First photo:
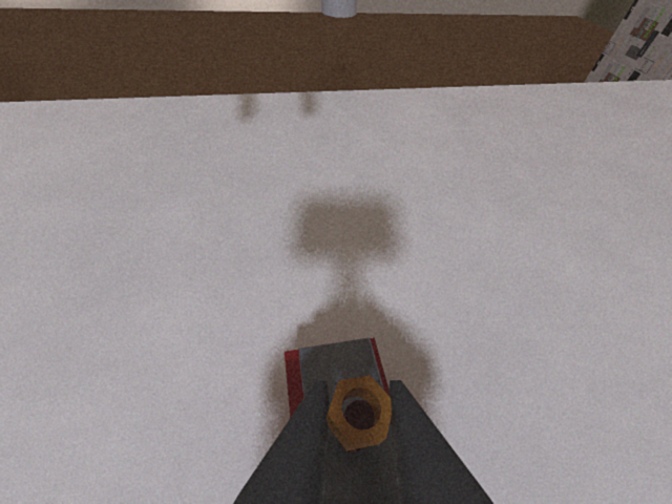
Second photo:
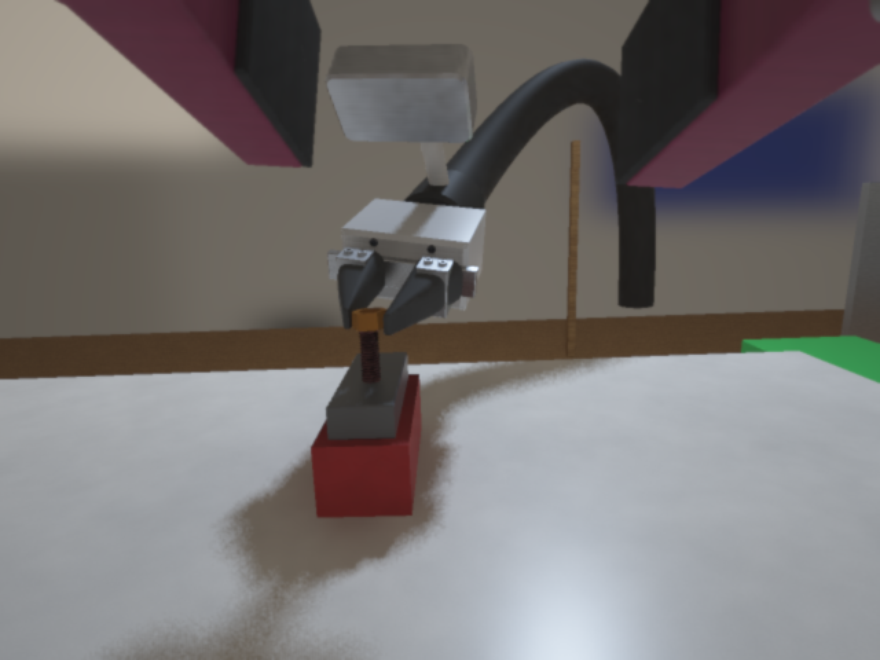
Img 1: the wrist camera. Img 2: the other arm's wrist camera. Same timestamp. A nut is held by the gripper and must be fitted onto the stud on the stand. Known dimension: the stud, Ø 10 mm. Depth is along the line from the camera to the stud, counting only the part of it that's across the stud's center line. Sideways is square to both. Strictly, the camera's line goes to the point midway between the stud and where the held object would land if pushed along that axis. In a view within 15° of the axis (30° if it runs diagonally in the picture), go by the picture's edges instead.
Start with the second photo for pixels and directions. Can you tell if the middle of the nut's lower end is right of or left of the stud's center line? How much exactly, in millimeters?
1.4 mm right
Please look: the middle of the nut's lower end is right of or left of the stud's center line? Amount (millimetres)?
1.4 mm right
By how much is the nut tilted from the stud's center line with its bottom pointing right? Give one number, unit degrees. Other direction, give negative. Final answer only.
+3
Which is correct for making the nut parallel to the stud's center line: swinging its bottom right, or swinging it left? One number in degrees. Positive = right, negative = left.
-3
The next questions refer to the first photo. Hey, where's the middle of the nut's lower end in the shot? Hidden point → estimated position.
[356, 416]
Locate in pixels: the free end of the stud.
[360, 417]
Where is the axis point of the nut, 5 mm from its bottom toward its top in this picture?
[359, 411]
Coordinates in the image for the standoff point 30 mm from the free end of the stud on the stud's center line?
[377, 381]
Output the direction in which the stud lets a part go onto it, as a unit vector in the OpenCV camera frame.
[-0.06, 0.65, 0.76]
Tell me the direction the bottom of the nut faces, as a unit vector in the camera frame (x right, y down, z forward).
[-0.12, 0.64, 0.76]
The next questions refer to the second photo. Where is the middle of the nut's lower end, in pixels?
[371, 327]
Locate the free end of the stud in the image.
[368, 329]
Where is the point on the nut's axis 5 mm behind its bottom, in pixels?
[370, 317]
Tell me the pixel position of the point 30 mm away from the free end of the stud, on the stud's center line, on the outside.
[364, 269]
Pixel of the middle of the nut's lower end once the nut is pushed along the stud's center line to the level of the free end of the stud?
[371, 329]
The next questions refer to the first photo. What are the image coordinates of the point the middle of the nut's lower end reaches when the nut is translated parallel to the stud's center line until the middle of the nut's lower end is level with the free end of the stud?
[355, 417]
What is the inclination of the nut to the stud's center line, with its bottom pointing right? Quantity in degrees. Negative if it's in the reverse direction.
-3
